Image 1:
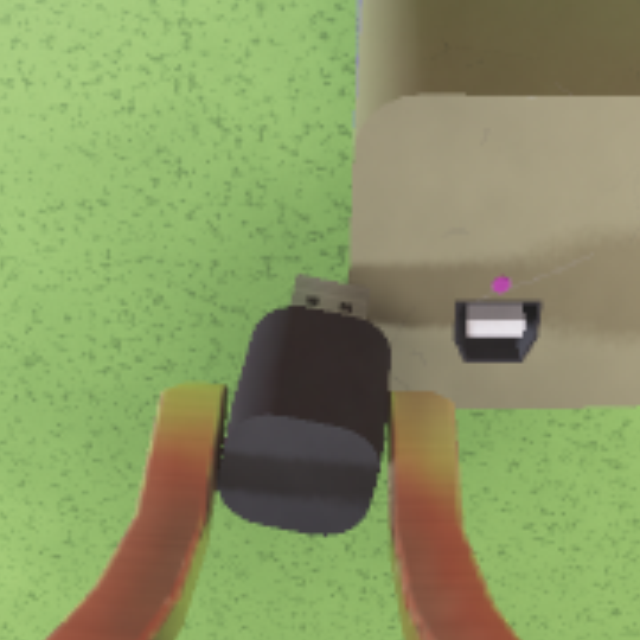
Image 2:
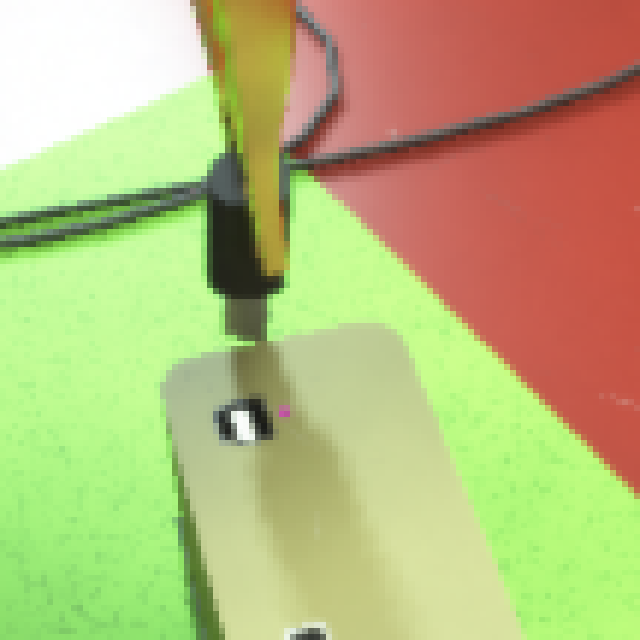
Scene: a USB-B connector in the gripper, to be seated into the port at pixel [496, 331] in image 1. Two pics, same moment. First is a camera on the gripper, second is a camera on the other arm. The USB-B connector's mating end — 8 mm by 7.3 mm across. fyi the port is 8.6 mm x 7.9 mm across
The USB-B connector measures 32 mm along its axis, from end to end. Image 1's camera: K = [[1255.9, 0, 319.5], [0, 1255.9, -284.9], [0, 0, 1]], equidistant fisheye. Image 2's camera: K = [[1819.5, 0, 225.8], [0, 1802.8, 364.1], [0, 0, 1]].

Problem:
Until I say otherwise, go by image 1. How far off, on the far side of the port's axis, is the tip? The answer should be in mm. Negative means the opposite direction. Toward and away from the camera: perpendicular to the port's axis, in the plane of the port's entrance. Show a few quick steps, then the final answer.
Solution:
Image 1: tip at (327, 307), port at (496, 331)
Image 2: tip at (243, 324), port at (242, 422)
Let g be the gap along the axis, d the offset away from image 1's camera, and s the offset to the right in image 1
s ≈ -18.5 mm
In image 1 it looks -4.9 mm out along the axis: 0.6 g + 0.8 d + 0.09 s = -4.9
In image 2 it looks 16.3 mm out along the axis: 0.65 g - 0.16 d - 0.75 s = 16.3
Solving: g = 2.3 mm, d = -5.8 mm
Answer: -5.8
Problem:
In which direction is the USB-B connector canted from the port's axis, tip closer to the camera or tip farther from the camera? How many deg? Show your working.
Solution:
If it were straight, the USB-B connector would be seen about 35° from end-on
It's seen about 29° from end-on
Its rear end leans 35 - 29 = 6° closer to the camera, so its tip points farther from the camera
Answer: farther, 6°
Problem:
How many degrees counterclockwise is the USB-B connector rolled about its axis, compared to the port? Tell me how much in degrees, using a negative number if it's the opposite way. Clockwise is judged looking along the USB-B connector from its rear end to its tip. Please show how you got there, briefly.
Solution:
Across its tip, its midline runs from (290, 300) to (363, 314)
Matched to the port, that would run from (290, 305) to (364, 309)
So it's rolled about 9° clockwise
Answer: -9
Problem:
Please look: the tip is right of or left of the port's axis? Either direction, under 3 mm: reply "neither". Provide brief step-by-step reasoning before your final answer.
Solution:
Tip at (327, 307), port at (496, 331)
Gap along the axis ≈ 2.4 mm
Pushed straight in, it lands at (328, 295)
Its miss has a component of 167.4 px left
Scale that way ≈ 9.03 px/mm
Offset = 167.4 / 9.03 = 18.5 mm
Answer: left
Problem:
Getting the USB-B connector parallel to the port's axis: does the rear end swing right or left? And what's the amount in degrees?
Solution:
right, 2°
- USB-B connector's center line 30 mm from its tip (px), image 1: (300, 464)
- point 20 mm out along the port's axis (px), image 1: (510, 445)
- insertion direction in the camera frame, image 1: [0.05, -0.14, 0.99]
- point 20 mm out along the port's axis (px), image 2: (233, 338)
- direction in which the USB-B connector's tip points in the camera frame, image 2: [-0.02, 0.71, 0.70]
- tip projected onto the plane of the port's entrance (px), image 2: (244, 334)
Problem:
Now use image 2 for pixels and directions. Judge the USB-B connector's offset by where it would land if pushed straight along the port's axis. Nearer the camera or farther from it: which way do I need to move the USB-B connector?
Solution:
Nearer the camera.
